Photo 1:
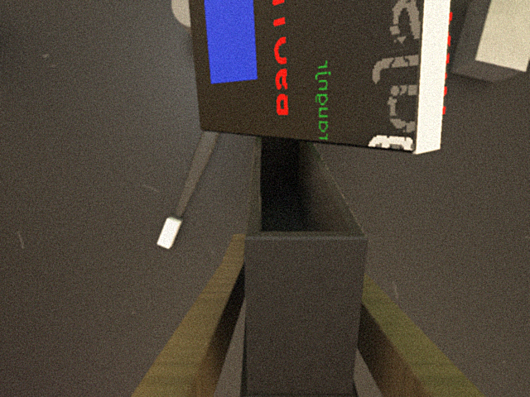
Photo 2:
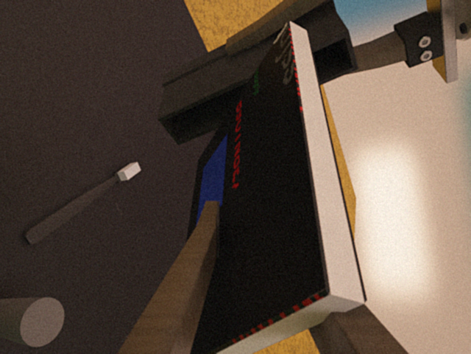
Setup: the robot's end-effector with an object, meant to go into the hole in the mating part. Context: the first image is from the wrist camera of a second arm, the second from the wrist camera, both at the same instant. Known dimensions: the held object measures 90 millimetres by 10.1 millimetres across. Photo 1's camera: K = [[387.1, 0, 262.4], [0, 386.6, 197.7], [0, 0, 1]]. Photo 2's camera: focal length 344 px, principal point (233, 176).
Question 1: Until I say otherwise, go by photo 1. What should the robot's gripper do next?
Tilt the object's rear end 3° right and 5° towards the camera, pivoting on its leading end. Roll it 36° clockwise, as seen from its rear end. Move the object 0.5 cm towards the camera. Then guide it straight in.
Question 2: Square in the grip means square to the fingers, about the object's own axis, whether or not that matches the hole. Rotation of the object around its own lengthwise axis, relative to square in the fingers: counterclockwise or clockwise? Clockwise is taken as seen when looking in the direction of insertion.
clockwise
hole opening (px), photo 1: (287, 159)
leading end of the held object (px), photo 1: (286, 137)
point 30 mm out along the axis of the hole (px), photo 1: (290, 46)
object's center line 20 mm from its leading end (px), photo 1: (283, 65)
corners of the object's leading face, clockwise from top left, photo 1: (202, 131), (222, 128), (438, 148), (413, 153)
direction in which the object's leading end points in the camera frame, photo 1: [0.05, 0.96, 0.27]
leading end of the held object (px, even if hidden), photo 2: (243, 106)
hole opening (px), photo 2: (252, 95)
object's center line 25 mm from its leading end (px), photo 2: (242, 141)
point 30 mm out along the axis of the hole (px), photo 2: (256, 132)
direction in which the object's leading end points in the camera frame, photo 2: [0.04, -0.75, 0.66]
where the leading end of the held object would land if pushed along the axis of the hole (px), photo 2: (243, 100)
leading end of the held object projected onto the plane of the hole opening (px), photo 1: (285, 154)
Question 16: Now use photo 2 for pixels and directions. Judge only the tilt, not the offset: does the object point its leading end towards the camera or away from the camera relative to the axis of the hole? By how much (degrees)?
5° towards
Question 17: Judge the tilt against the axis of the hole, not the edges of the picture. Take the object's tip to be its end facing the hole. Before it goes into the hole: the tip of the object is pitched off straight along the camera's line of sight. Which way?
Toward the lens
